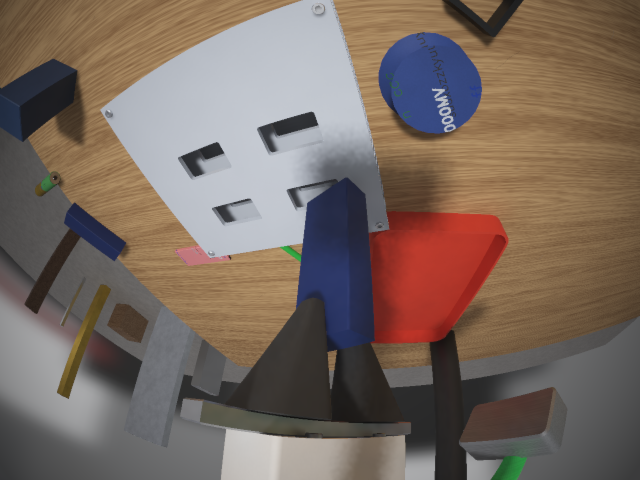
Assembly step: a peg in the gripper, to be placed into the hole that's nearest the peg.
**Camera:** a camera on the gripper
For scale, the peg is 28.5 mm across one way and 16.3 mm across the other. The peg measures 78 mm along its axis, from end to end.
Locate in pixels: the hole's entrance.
[315, 196]
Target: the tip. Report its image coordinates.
[335, 199]
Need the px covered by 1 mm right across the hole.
1.8
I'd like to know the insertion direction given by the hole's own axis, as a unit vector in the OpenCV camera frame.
[0.07, -0.74, 0.67]
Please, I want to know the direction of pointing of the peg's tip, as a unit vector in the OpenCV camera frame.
[0.05, -0.78, 0.62]
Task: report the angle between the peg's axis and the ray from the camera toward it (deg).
43
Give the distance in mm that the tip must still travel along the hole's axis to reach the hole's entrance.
6 mm
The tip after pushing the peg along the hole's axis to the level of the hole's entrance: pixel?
[336, 192]
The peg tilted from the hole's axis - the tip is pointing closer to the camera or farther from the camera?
Closer
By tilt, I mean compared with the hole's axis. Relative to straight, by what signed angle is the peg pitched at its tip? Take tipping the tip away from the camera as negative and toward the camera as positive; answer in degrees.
+3°
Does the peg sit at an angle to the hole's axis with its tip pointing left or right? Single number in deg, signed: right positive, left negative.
-1
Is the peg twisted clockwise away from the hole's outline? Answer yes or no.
No
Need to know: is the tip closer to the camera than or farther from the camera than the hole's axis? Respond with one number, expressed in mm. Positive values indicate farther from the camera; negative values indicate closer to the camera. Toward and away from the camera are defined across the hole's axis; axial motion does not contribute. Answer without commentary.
-4
